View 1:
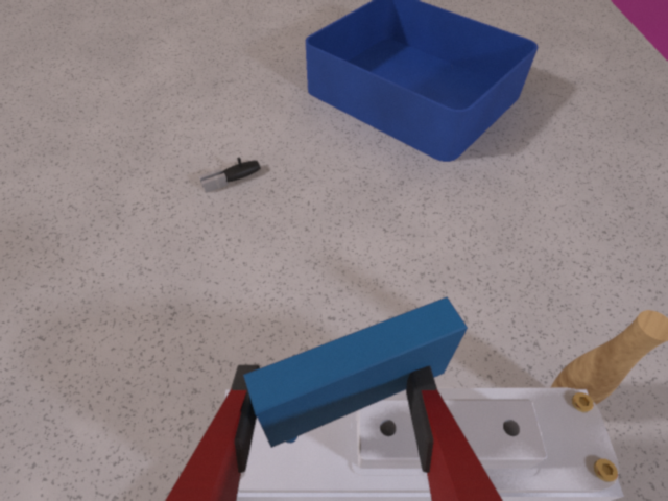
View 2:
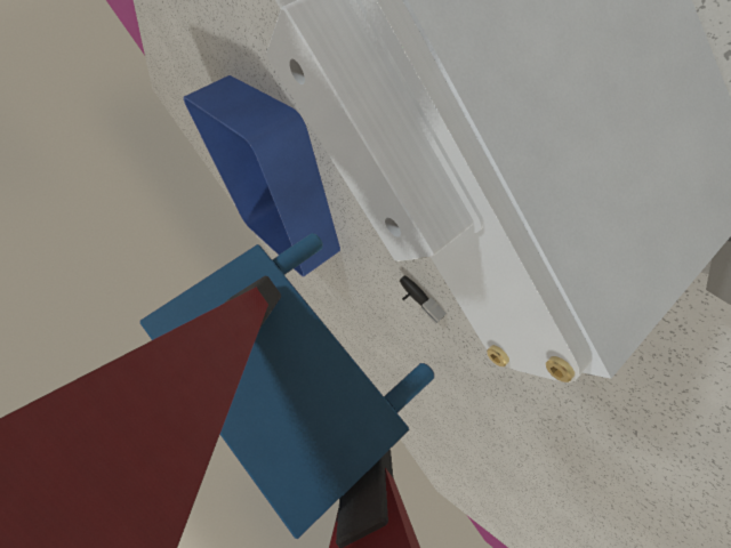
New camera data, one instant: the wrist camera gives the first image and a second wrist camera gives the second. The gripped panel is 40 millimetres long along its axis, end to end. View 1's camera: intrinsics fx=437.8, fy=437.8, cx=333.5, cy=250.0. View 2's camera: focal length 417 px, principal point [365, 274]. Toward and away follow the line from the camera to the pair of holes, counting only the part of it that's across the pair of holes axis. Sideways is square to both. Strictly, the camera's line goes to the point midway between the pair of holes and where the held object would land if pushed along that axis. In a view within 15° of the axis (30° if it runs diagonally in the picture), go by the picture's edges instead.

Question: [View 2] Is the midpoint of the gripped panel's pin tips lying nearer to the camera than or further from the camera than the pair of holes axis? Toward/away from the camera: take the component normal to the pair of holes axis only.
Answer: Further

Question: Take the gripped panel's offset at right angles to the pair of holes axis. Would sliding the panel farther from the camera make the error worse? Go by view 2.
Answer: Yes
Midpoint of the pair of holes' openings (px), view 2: [346, 153]
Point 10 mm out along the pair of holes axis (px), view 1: [456, 418]
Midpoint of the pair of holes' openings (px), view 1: [449, 427]
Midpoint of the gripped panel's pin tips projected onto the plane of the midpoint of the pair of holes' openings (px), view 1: [351, 422]

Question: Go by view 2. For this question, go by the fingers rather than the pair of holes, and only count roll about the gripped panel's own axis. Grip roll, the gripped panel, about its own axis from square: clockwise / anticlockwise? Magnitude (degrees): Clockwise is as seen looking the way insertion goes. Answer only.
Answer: 22.7° anticlockwise
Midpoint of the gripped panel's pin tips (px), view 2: [371, 302]

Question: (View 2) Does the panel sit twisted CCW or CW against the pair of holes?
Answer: It sits twisted 22.7° CCW.

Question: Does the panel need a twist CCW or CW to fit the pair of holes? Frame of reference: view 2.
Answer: It needs a 22.7° twist CW.
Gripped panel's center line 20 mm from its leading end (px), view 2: [301, 358]
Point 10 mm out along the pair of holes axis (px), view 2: [310, 175]
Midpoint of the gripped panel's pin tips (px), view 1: [353, 408]

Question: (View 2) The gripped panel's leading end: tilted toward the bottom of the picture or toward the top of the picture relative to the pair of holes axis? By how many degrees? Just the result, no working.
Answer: 0.0°
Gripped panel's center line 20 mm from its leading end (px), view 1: [356, 383]
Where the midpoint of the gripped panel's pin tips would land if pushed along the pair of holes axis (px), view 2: [414, 268]
